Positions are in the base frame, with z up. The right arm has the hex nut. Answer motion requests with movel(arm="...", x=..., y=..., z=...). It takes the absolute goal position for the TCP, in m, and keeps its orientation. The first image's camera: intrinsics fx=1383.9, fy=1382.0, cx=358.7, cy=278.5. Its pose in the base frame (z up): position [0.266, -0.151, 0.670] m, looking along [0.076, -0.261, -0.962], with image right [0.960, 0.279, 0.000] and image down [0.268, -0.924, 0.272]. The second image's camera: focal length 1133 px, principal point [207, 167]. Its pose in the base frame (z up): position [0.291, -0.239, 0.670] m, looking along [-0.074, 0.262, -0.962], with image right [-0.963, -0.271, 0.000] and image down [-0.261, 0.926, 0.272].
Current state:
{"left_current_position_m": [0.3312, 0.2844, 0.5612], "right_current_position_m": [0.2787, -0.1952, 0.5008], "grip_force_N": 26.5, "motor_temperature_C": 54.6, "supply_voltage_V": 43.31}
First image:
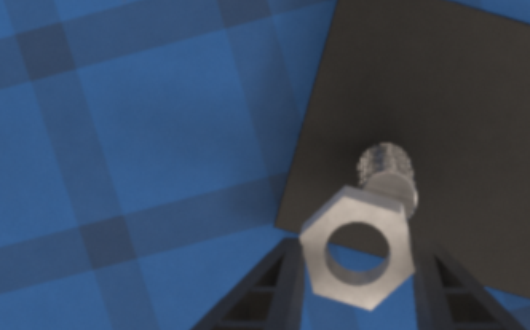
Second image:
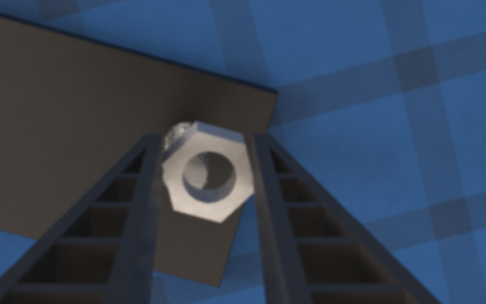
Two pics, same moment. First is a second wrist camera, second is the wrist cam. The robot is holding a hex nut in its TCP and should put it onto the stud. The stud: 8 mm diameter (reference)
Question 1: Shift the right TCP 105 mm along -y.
movel(arm="right", x=0.2787, y=-0.3002, z=0.5008)
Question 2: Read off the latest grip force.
26.5 N
